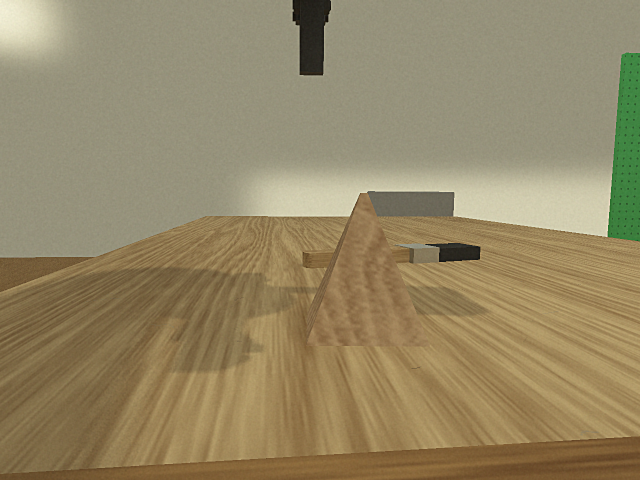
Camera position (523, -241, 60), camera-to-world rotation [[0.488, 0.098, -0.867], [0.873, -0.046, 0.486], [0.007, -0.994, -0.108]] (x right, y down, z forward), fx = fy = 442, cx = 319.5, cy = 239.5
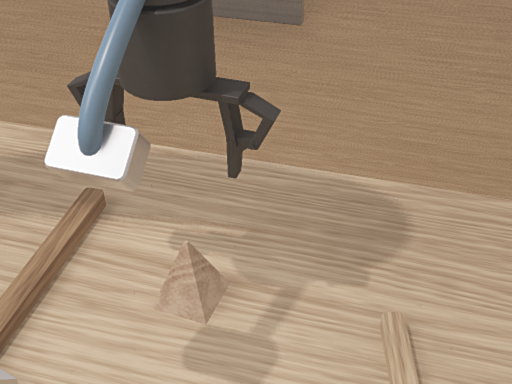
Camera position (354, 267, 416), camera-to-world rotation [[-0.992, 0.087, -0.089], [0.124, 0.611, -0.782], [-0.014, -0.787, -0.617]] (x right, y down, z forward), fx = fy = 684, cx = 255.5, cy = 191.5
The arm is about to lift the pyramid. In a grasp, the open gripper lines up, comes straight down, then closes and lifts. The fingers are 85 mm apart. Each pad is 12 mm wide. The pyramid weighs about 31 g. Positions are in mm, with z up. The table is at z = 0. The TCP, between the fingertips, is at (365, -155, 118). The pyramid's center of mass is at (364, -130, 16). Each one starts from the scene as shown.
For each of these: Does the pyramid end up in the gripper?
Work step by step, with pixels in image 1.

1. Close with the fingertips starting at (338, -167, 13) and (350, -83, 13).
Open fingertips: (263, 296) and (422, 283)
Their height above the table: 13 mm
Way in: clear.
The fingers overlap it by 21 mm from their tips.
They meet a corner or a slope.
That's too steep for friction to hold.
Answer: No.

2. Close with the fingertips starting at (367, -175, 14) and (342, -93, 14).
Open fingertips: (272, 310) and (396, 280)
Their height above the table: 14 mm
Way in: clear.
The fingers overlap it by 41 mm from their tips.
They meet a corner or a slope.
That's too steep for friction to hold.
Answer: No.

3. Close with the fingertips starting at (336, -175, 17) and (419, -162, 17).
Open fingertips: (243, 287) and (381, 335)
Their height above the table: 17 mm
Way in: clear.
Between the pads: nothing. They close 9 mm to the side of it.
Answer: No.

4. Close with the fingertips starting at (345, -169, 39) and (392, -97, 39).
Open fingertips: (265, 241) and (464, 244)
Their height above the table: 39 mm
Way in: clear.
The fingers overlap it by 21 mm from their tips.
Width at the pads: 19 mm
Once gripped, the pads press on it about 20° from head-on.
Weight: about 31 g
Center of mass: (362, 292), 4 mm horizontally from the middle of where it's gripped
The pads can hold that.
Answer: Yes.

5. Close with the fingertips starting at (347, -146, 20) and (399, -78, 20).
Open fingertips: (314, 279) and (508, 286)
Their height above the table: 20 mm
Way in: clear.
The fingers overlap it by 40 mm from their tips.
Width at the pads: 33 mm
Once gripped, the pads press on it about 20° from head-on.
Weight: about 31 g
Center of mass: (362, 292), 4 mm horizontally from the middle of where it's gripped
The pads can hold that.
Answer: Yes.

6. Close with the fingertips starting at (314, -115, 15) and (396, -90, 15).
Open fingertips: (333, 274) and (481, 300)
Their height above the table: 15 mm
Way in: clear.
The fingers overlap it by 5 mm from their tips.
They meet a corner or a slope.
That's too steep for friction to hold.
Answer: No.
